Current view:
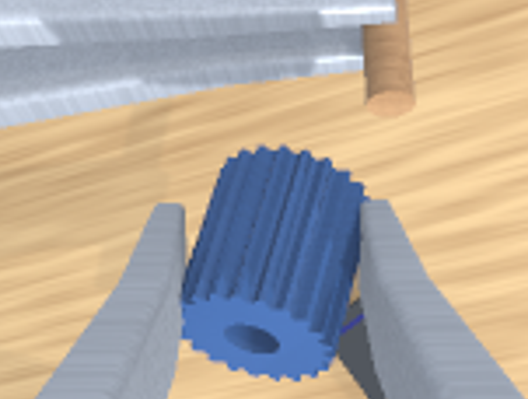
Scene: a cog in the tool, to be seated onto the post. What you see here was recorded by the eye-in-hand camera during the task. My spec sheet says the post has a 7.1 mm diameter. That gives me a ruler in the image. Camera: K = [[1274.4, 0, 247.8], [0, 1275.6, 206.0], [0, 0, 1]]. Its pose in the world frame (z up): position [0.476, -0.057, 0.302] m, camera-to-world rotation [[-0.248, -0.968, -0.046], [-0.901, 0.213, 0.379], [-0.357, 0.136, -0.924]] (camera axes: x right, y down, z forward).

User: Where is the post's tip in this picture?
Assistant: (390, 104)
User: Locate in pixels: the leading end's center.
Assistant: (295, 193)
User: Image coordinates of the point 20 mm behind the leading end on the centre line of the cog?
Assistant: (258, 316)
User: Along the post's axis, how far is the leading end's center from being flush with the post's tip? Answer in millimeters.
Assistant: 15 mm
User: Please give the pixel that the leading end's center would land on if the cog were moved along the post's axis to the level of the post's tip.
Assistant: (292, 101)
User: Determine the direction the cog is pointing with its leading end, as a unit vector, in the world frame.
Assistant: [0.69, -0.21, -0.69]
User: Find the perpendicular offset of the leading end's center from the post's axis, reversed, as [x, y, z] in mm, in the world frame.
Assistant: [-4.0, -12.5, -6.0]
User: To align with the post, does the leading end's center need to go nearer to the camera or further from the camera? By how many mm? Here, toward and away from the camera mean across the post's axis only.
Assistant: Further, 2 mm
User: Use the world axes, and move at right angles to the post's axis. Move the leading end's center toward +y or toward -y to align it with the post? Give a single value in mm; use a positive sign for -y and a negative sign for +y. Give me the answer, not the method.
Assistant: 12
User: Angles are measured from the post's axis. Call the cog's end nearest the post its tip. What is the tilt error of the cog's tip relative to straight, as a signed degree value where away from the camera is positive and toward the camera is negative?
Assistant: +6.5°
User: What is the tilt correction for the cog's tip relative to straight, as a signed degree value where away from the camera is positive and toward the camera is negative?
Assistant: -6.5°
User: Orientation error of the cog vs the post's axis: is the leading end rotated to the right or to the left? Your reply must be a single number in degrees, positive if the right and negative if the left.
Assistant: 15.1
